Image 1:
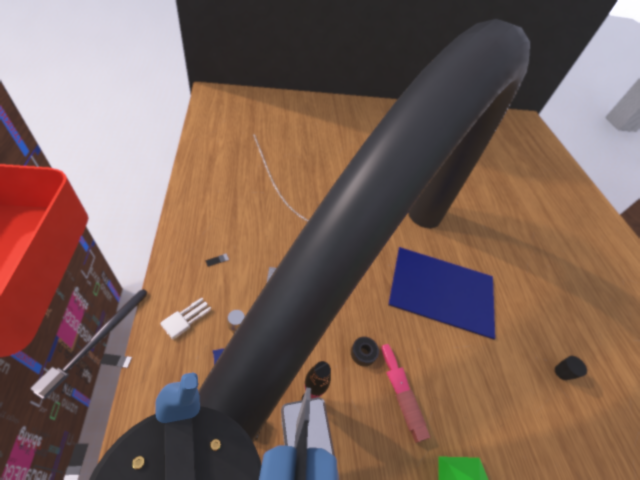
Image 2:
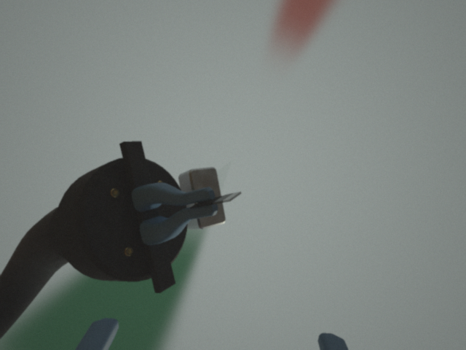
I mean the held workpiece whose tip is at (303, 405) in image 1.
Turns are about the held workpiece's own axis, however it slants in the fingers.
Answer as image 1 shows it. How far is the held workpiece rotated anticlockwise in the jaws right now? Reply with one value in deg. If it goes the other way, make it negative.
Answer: -11

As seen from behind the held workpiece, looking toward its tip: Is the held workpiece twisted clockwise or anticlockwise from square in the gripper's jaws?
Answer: clockwise
